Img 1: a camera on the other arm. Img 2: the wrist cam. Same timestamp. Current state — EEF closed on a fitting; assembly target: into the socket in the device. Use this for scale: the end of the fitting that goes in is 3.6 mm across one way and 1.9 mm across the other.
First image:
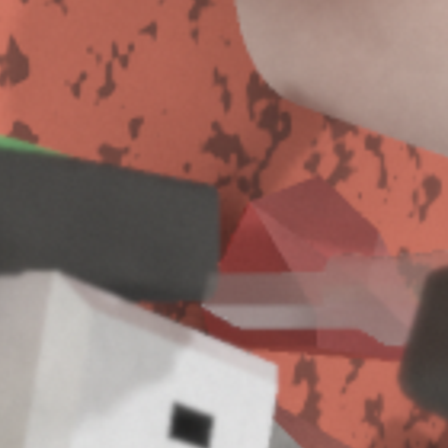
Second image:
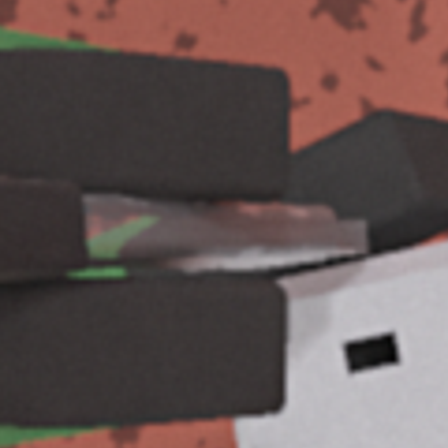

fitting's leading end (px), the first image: (223, 301)
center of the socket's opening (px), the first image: (191, 426)
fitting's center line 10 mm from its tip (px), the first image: (363, 300)
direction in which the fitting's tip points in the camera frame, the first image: [-0.85, -0.05, 0.53]
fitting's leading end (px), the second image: (341, 239)
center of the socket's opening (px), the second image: (371, 352)
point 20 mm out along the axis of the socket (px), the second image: (241, 362)
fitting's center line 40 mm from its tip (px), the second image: (26, 233)
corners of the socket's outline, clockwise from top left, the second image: (340, 341), (396, 329), (402, 364), (347, 376)
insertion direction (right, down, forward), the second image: [0.27, 0.01, 0.96]
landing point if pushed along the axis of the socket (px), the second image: (347, 239)
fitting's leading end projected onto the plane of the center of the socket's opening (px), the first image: (209, 302)
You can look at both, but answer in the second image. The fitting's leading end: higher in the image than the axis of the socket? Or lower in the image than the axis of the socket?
higher
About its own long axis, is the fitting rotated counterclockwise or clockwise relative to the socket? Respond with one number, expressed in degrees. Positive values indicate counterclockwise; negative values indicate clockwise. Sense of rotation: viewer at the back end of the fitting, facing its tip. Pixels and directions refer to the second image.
-5
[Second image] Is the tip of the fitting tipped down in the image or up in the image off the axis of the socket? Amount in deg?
up, 1°
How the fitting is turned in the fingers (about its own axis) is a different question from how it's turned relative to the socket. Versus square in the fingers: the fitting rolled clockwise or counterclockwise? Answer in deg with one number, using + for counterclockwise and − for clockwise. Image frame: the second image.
+8
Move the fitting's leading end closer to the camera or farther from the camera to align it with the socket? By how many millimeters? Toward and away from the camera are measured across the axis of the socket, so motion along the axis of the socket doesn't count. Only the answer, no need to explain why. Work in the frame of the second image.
closer, 2 mm
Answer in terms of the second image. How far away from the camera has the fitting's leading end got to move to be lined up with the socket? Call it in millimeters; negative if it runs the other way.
-2
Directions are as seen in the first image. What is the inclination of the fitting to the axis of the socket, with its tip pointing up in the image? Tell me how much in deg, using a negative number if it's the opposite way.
+1
